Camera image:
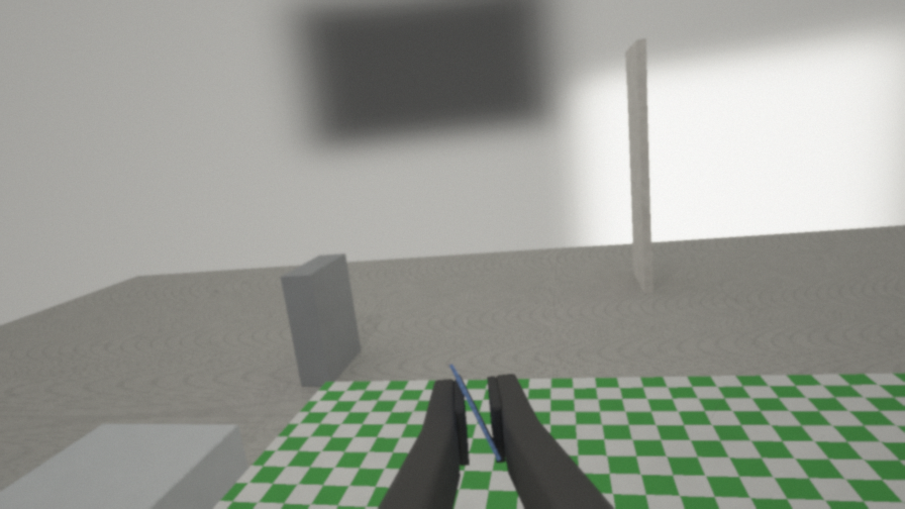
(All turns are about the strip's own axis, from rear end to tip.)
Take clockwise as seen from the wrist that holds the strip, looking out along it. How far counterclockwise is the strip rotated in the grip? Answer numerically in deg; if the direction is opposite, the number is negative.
23
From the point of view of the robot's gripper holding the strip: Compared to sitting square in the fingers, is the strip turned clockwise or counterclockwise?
Counterclockwise
